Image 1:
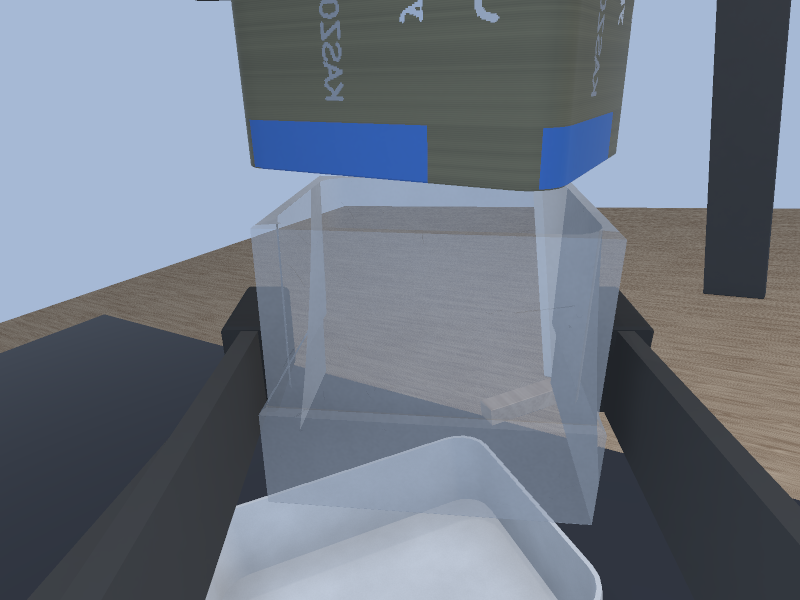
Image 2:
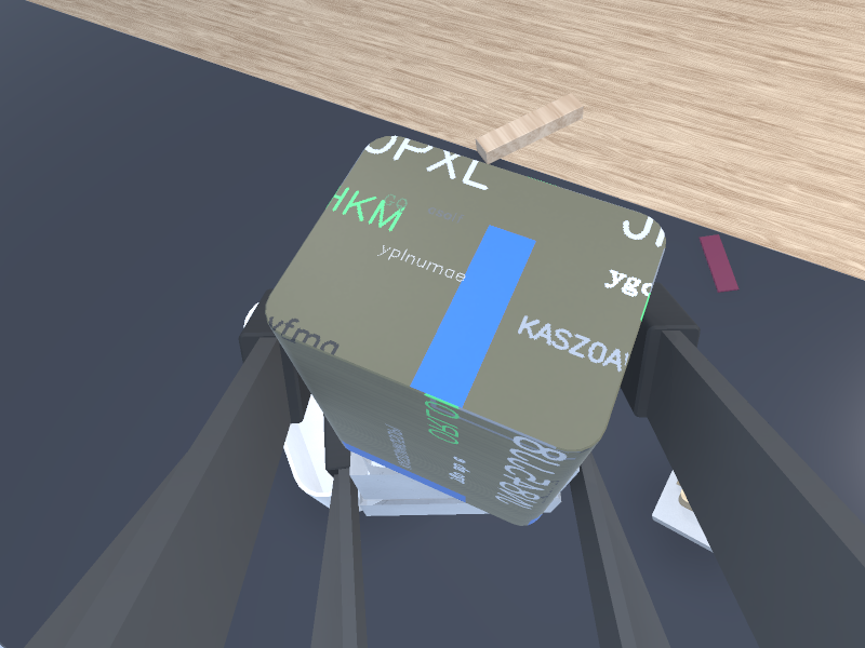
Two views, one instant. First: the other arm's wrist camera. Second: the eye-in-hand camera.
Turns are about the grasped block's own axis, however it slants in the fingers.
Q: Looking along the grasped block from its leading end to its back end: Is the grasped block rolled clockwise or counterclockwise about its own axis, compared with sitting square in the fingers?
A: Counterclockwise
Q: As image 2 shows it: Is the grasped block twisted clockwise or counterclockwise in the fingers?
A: Clockwise
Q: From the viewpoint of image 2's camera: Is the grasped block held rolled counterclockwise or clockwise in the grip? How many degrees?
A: 25° clockwise
